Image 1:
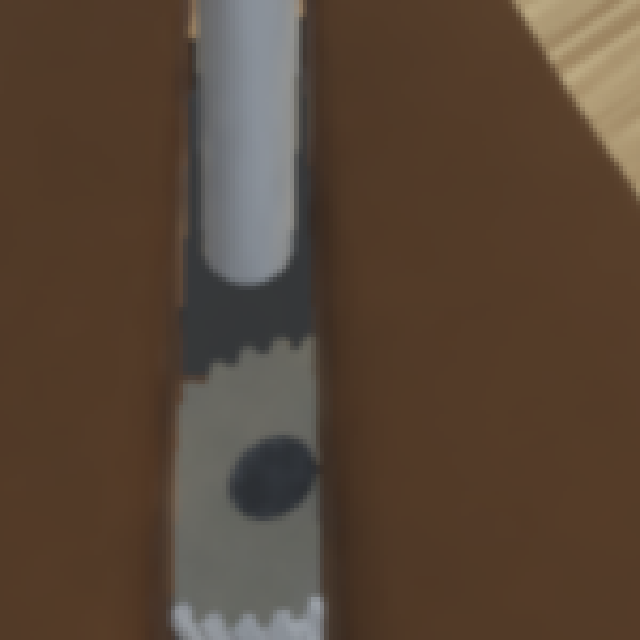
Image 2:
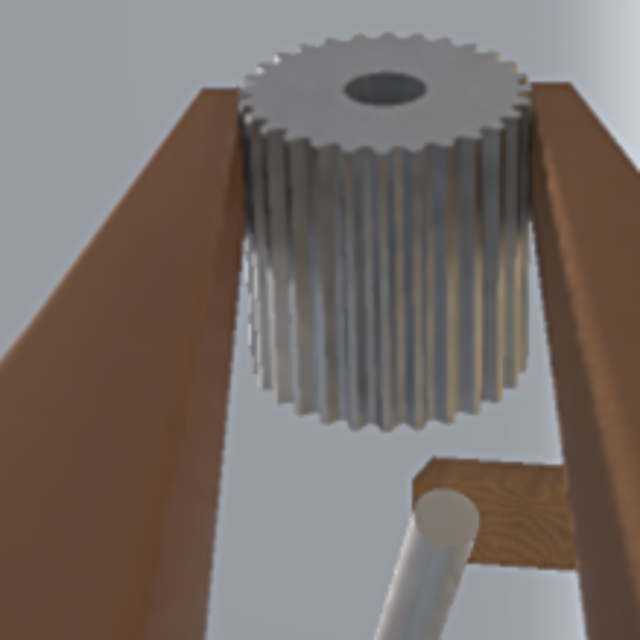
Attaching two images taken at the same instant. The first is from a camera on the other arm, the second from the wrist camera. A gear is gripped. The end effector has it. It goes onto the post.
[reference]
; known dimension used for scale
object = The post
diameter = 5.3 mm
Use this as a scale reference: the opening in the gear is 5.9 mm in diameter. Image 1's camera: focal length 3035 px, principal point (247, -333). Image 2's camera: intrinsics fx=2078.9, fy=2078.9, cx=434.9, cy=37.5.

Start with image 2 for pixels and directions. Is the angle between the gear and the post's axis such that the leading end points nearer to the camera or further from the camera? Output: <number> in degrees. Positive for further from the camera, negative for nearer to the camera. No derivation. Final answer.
-18.8
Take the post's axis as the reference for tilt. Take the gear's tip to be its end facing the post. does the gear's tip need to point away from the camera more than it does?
yes
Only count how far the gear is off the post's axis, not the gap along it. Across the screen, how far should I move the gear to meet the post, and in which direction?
8 mm to the right
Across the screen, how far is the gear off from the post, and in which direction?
8 mm to the left
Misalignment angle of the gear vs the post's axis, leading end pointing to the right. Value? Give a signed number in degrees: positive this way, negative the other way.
14.4
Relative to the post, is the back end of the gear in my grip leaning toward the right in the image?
No
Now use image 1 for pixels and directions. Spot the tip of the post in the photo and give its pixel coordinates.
(247, 241)
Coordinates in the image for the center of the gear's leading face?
(272, 477)
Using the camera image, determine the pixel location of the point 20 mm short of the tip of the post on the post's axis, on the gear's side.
(247, 380)
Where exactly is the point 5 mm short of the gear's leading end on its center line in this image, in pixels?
(299, 519)
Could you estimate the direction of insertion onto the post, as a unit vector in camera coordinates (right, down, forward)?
[0.00, -0.59, -0.80]
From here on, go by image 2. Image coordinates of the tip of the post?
(446, 517)
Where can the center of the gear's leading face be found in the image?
(389, 354)
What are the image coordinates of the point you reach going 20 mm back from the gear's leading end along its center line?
(385, 107)
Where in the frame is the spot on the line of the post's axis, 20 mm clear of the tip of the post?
(496, 365)
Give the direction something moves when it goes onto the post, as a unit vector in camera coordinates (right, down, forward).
[-0.18, 0.71, 0.68]
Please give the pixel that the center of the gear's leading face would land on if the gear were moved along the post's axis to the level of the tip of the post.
(354, 487)
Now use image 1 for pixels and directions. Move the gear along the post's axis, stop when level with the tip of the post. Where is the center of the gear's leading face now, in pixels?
(274, 362)
